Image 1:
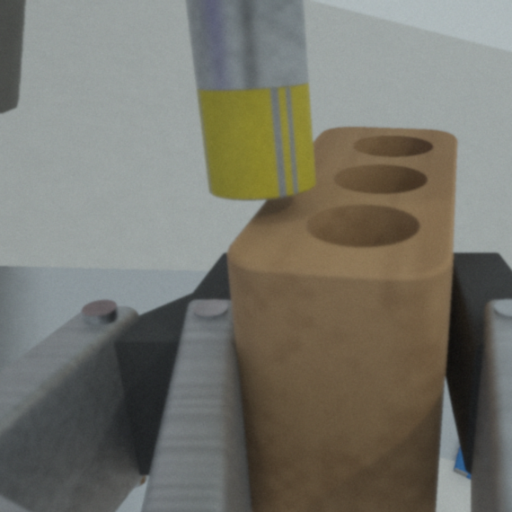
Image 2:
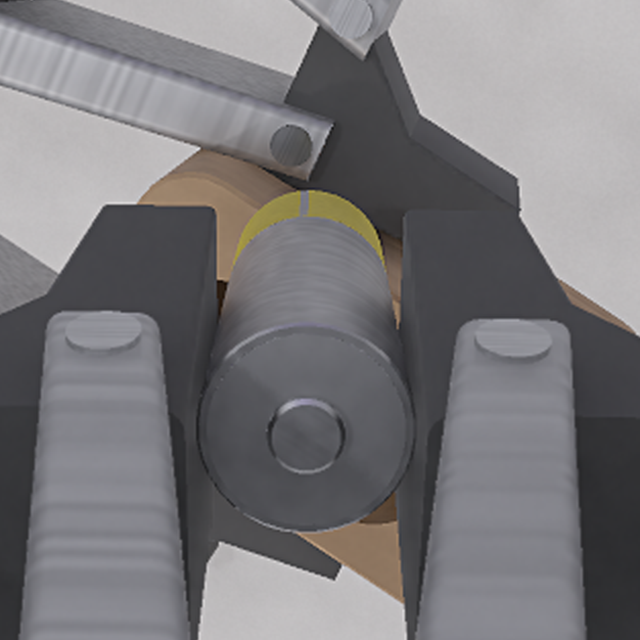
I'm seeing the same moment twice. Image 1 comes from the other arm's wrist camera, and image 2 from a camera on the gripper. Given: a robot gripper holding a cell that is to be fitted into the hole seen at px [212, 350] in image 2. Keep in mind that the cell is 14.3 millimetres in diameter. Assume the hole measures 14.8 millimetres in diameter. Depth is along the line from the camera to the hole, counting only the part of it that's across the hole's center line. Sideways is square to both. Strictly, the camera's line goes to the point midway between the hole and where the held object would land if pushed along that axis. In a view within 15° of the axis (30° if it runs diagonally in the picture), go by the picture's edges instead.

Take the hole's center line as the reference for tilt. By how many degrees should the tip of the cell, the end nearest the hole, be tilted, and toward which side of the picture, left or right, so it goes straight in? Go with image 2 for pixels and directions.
6° to the right
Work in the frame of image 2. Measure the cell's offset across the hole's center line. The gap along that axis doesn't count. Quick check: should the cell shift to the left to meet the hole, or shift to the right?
It should shift to the left.
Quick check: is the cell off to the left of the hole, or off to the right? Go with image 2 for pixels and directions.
It's off to the right.
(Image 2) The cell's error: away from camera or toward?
Toward the camera.
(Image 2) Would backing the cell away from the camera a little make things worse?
No
